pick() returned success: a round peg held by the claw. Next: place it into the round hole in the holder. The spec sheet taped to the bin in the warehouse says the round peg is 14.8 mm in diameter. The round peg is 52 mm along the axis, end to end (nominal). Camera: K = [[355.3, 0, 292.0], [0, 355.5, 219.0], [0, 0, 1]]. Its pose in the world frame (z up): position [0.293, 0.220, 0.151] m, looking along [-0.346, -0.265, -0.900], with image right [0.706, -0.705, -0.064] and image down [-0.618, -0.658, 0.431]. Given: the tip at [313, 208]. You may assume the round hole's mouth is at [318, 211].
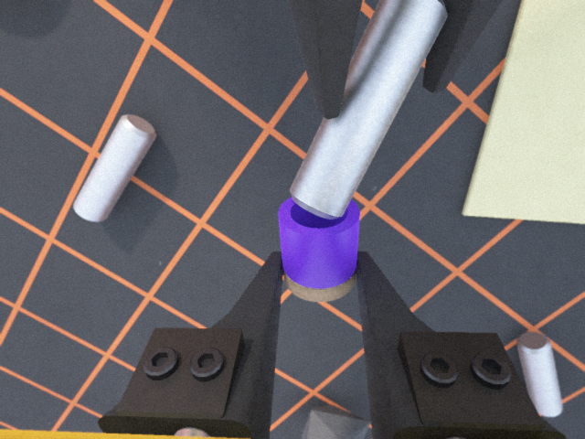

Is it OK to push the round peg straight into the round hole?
Not yet. Tilt the round peg's tail end 27° left and 20° to the near side, pivoting on its tip. Shift the round peg 1.4 mm right and 4.7 mm to the far side. Then slide it straight in.
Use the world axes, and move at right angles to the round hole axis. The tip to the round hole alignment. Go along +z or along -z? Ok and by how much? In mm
-z, 4.7 mm
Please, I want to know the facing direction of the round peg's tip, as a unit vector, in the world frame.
[-0.92, -0.34, 0.17]
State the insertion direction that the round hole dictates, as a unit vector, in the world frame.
[-0.67, -0.73, -0.16]
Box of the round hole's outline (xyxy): [290, 196, 347, 228]
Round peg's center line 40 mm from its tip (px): [391, 51]
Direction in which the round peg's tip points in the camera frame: [-0.42, 0.87, 0.26]
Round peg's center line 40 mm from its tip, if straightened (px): [309, 30]
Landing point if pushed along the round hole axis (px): [313, 221]
